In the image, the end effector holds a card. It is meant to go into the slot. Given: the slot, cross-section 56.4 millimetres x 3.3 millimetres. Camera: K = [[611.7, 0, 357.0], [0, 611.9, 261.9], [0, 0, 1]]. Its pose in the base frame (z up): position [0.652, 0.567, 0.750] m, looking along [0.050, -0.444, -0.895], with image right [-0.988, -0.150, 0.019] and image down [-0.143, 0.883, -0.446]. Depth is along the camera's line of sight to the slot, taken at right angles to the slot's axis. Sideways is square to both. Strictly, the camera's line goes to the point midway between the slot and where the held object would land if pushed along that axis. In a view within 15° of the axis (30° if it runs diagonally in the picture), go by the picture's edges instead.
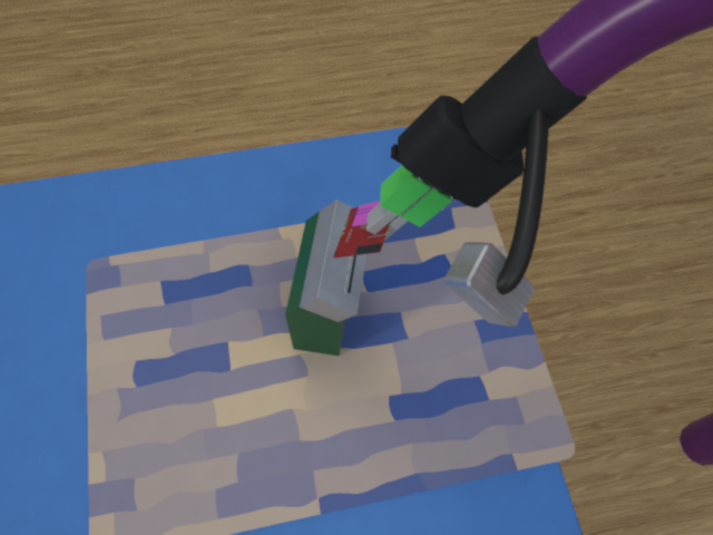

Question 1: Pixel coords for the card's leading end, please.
[342, 233]
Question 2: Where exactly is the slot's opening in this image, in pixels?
[352, 269]
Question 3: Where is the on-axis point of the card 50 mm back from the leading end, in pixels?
[368, 228]
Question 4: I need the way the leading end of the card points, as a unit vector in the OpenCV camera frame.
[-0.50, 0.05, 0.86]
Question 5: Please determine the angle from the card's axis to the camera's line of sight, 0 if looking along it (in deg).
29 degrees
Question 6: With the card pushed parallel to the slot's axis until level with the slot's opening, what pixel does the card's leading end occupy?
[319, 247]
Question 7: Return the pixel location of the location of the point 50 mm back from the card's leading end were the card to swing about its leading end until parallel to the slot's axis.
[371, 215]
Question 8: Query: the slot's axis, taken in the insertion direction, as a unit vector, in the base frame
[0.54, 0.00, -0.84]
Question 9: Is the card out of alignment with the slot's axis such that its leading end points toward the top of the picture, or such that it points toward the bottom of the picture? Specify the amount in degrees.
Up, 11 degrees
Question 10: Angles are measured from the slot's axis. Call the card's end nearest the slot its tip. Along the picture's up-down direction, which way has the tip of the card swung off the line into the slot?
Upward
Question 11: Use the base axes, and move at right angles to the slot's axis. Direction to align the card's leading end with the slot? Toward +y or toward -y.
+y
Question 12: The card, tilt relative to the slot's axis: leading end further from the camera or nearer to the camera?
Further
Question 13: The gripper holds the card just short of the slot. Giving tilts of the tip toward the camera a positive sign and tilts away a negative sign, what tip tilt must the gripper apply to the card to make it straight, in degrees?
+11°
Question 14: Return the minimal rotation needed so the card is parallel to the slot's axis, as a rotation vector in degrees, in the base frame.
[13, 0, 8]
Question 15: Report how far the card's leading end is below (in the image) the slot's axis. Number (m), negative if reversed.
-0.038
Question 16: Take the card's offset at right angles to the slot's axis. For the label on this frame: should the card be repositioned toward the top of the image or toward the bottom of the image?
Bottom
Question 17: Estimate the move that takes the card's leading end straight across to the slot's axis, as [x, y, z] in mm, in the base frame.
[-36.9, 8.1, -23.9]
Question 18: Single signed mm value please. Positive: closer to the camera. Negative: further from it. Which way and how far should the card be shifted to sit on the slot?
-24
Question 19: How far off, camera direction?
24 mm too close to the camera.
